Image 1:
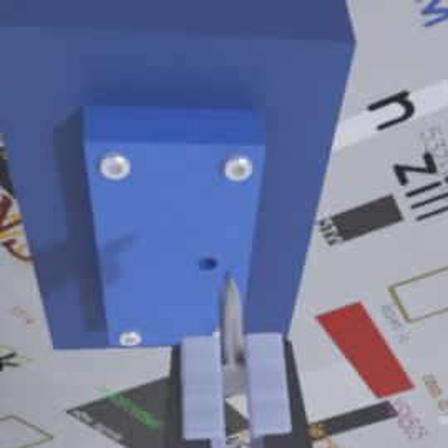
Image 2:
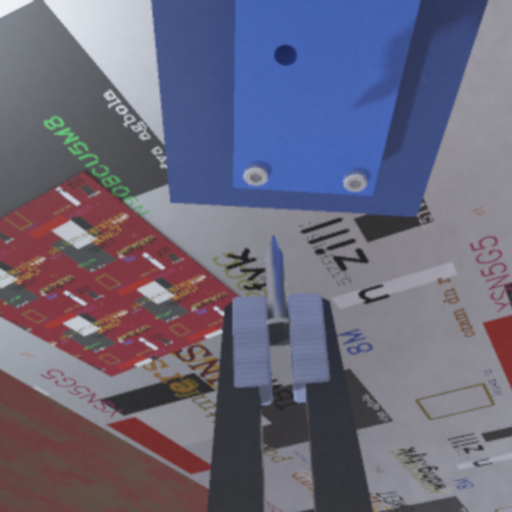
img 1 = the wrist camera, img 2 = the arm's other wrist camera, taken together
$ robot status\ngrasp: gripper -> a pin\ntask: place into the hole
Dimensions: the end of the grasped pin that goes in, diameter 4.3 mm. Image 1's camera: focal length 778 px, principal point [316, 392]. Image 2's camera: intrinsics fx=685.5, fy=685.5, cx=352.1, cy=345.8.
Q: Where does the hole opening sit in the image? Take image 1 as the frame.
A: [207, 264]
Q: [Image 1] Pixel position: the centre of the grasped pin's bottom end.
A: [227, 271]
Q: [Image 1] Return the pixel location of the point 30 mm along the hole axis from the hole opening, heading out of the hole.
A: [217, 369]
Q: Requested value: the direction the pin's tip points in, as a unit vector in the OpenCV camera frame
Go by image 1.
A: [-0.11, -0.86, 0.50]
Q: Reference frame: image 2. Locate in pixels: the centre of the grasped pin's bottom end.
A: [273, 235]
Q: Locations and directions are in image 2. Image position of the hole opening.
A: [285, 55]
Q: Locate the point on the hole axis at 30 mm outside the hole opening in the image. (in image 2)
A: [288, 154]
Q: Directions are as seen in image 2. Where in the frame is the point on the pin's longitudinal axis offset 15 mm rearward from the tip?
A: [276, 290]
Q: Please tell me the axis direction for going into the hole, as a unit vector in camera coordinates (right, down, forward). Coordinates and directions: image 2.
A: [-0.07, -0.84, 0.54]
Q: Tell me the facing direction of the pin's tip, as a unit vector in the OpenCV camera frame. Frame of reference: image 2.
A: [-0.11, -0.86, 0.50]
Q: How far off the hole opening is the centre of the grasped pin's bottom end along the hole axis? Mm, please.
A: 24 mm
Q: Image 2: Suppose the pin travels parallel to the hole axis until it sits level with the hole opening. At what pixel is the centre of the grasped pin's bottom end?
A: [272, 160]
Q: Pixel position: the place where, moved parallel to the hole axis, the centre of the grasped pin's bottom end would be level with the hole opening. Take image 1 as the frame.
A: [217, 179]
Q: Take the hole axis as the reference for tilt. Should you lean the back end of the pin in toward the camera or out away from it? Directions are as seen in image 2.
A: toward
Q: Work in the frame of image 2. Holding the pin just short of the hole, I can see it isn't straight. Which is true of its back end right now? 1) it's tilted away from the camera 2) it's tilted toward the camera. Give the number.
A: 1
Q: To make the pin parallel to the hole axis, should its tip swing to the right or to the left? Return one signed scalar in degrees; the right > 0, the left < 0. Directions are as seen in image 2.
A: 2
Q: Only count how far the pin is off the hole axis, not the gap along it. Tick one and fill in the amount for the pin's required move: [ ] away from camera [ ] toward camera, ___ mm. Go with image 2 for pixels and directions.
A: Toward camera, 29 mm
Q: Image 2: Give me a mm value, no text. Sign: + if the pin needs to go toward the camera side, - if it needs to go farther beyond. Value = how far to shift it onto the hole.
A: 29
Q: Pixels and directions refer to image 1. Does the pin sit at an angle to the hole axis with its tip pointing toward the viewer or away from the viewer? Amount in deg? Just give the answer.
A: 2° away
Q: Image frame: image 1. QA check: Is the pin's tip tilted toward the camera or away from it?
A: The tip is tilted 2° away from the camera.
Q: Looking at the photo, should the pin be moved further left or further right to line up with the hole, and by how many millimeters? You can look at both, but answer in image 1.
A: Further left, 4 mm
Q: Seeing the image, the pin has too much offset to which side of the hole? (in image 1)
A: The right
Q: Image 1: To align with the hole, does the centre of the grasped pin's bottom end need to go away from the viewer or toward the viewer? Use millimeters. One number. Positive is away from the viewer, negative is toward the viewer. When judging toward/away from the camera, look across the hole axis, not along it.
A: 28
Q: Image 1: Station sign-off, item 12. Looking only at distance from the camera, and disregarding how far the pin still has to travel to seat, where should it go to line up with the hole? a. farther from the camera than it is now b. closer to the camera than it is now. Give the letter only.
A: a
